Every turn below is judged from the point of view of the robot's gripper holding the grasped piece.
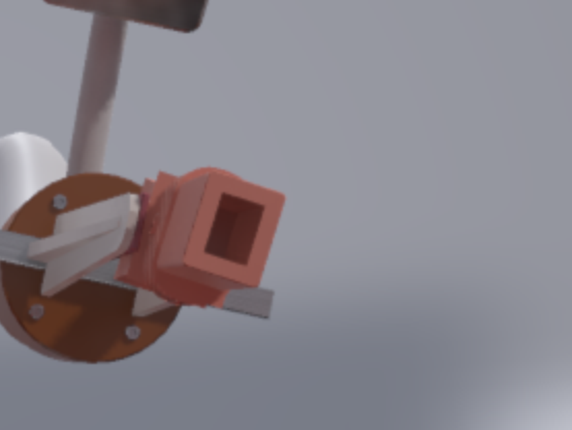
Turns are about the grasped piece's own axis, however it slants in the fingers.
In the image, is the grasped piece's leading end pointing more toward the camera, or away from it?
Toward
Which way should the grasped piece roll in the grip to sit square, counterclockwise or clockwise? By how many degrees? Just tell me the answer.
5 deg clockwise
